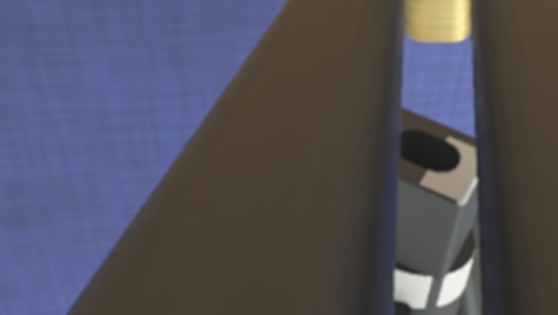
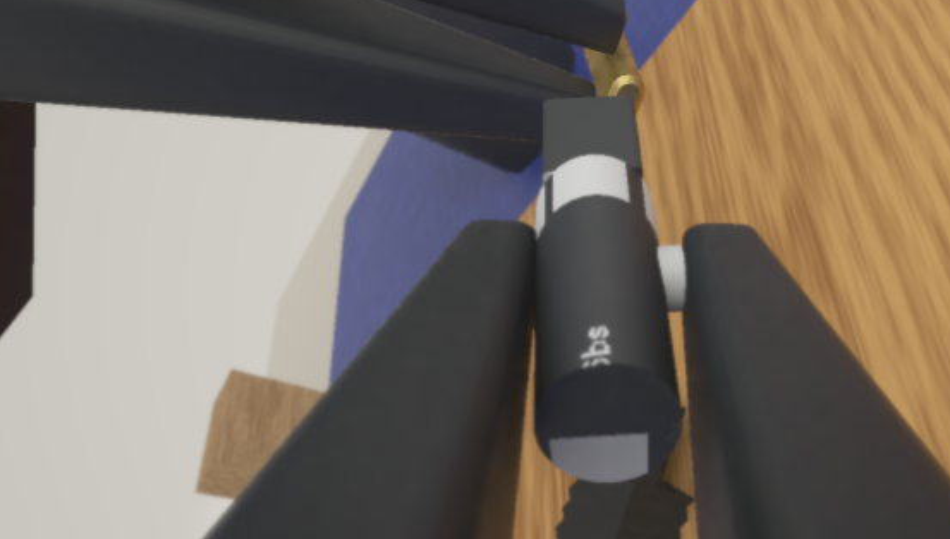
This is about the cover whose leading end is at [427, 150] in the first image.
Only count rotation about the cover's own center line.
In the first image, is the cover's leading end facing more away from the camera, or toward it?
Toward
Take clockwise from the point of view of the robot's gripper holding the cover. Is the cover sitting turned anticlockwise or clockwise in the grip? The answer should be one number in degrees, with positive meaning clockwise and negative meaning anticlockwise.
-2.3
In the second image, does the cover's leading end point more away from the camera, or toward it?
Away
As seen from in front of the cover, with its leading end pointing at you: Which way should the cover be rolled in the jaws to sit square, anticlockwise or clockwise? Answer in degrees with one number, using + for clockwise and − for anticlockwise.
-2.3
